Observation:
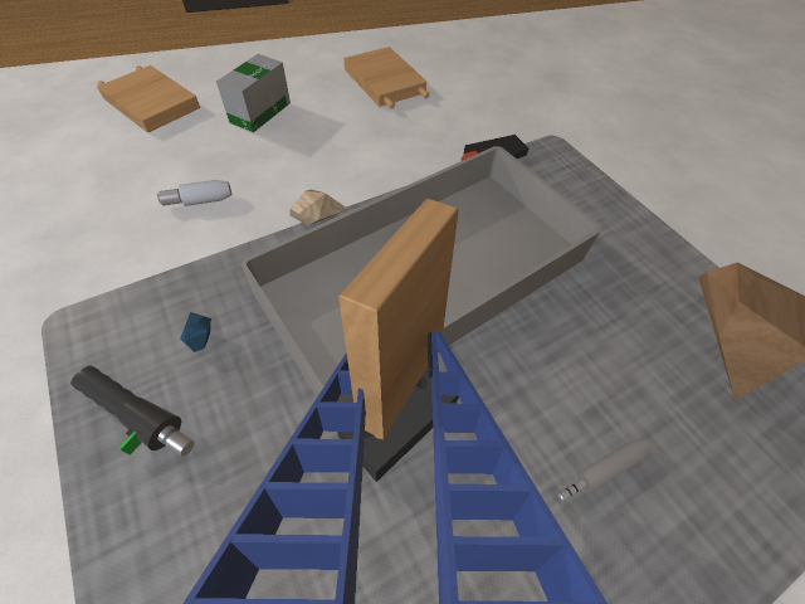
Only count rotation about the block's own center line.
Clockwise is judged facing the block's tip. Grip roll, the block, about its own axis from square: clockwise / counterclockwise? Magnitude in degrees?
28° counterclockwise

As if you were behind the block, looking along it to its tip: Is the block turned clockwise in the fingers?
Yes

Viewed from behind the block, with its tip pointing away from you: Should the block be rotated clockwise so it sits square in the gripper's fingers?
No
